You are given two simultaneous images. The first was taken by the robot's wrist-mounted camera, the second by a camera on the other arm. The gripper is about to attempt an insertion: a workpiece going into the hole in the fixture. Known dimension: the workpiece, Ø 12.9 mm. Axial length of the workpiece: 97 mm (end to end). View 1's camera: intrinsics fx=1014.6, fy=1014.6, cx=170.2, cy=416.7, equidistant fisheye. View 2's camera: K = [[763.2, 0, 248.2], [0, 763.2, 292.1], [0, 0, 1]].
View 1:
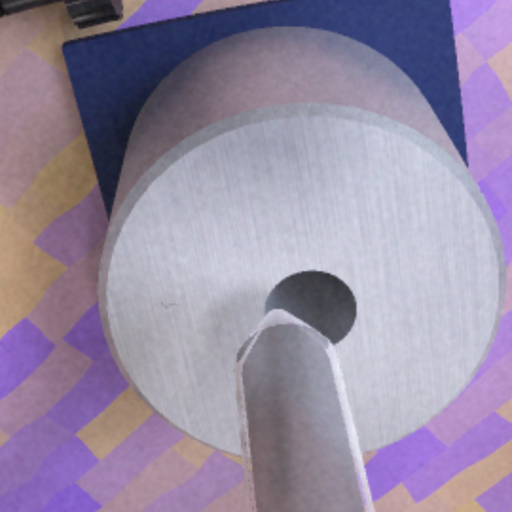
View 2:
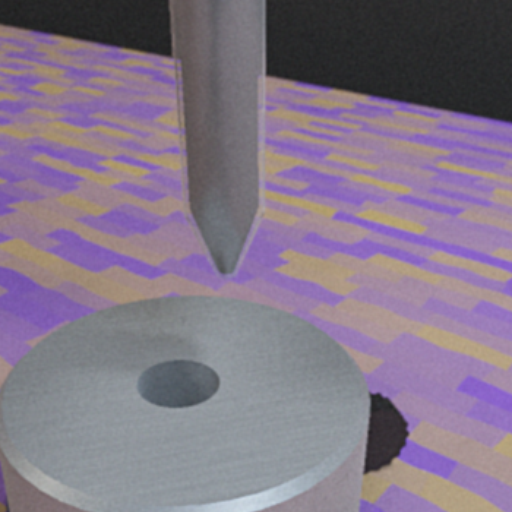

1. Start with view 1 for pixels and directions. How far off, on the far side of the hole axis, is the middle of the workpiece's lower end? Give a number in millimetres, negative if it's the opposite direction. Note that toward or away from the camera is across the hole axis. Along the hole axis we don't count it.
-9
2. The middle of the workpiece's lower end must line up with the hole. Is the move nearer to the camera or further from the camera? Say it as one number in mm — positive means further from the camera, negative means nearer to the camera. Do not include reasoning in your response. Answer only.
9
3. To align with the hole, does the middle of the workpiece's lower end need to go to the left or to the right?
Right
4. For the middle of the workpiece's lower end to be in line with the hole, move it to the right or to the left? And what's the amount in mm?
Right, 5 mm
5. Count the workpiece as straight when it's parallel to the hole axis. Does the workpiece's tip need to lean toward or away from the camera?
It needs to lean away from the camera.
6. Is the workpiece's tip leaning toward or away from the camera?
It's leaning toward the camera.
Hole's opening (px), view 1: (310, 311)
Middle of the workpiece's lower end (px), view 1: (277, 319)
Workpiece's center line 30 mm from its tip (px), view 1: (302, 464)
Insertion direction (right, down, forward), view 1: [0.04, -0.58, 0.81]
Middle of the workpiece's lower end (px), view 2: (226, 274)
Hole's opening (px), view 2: (178, 382)
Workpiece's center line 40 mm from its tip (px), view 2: (218, 24)
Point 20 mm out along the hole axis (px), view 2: (174, 277)
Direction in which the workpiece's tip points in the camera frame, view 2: [0.01, 0.86, 0.52]
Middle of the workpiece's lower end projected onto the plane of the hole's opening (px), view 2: (226, 360)
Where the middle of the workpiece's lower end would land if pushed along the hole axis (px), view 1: (271, 260)
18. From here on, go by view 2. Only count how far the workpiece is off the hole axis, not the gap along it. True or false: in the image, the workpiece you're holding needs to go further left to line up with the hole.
True
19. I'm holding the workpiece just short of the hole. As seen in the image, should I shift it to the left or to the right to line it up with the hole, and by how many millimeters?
To the left, 8 mm
